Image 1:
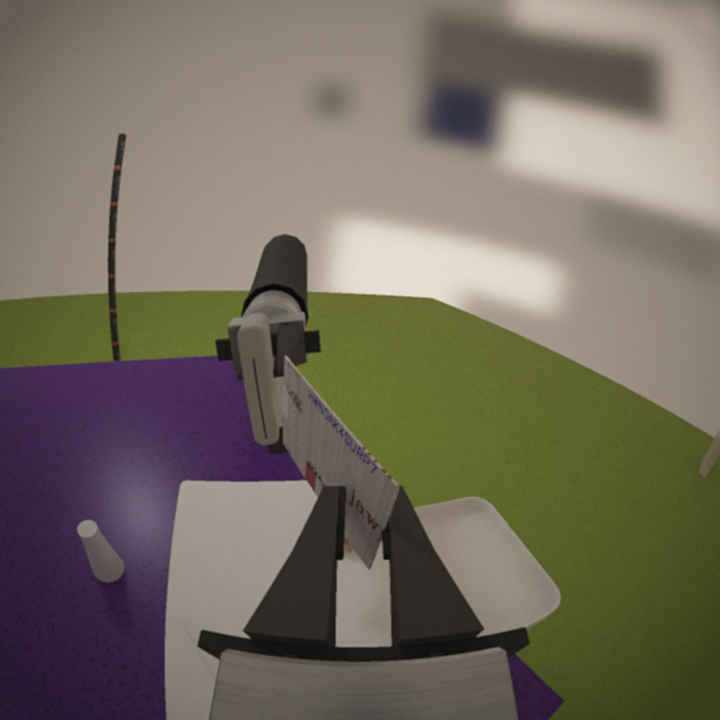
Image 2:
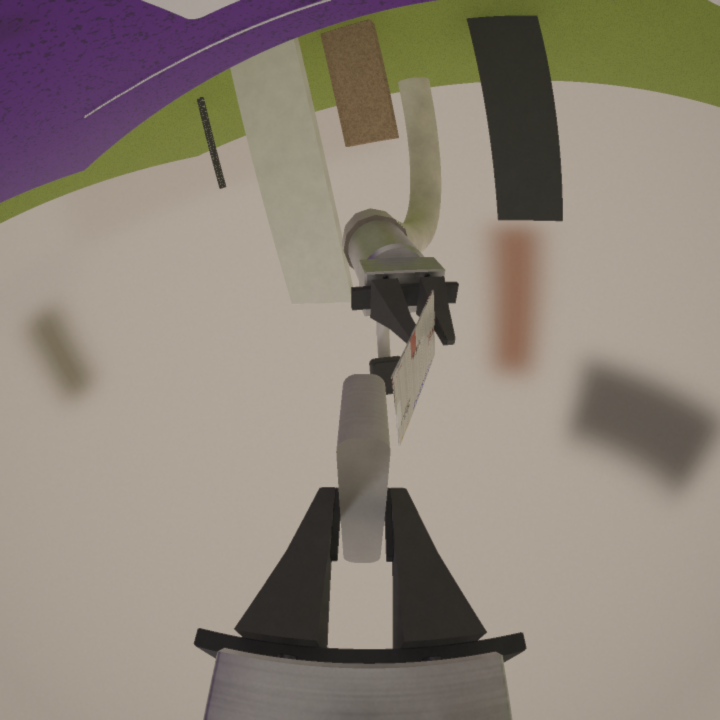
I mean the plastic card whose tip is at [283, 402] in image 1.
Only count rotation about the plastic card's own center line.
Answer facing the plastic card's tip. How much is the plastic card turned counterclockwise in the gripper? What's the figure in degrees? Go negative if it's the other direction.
10
